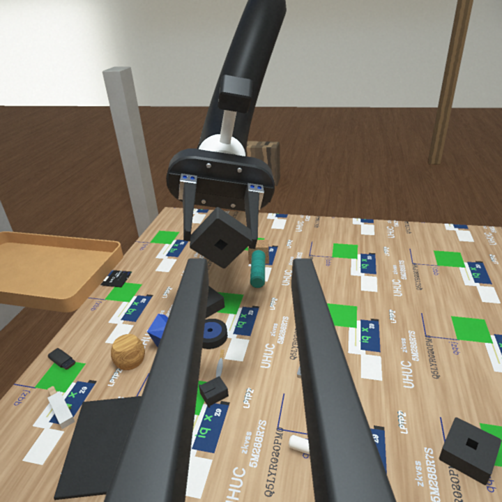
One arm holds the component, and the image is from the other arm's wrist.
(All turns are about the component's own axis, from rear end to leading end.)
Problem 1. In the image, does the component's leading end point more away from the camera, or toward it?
Toward
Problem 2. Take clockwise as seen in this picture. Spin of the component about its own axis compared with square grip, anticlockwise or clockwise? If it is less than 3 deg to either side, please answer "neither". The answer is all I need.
Clockwise
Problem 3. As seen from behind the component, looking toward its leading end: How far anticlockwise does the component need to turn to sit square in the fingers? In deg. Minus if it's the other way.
-30.8
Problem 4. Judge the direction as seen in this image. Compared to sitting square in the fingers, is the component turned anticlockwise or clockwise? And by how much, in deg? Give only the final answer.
30.8 deg clockwise
